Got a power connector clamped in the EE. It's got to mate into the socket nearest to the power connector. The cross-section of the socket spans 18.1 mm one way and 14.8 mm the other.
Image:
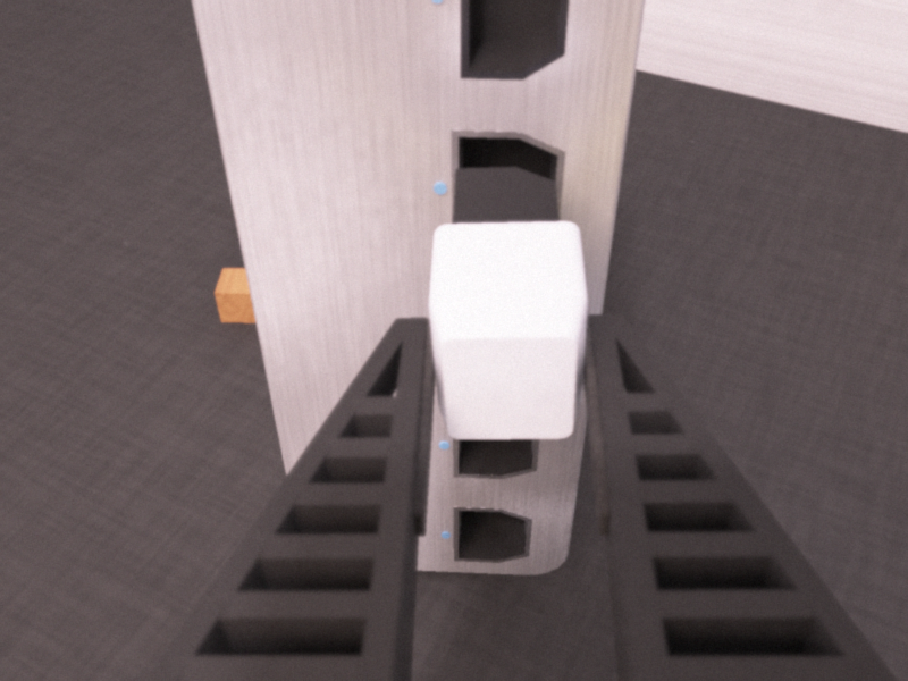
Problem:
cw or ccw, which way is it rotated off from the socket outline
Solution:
ccw
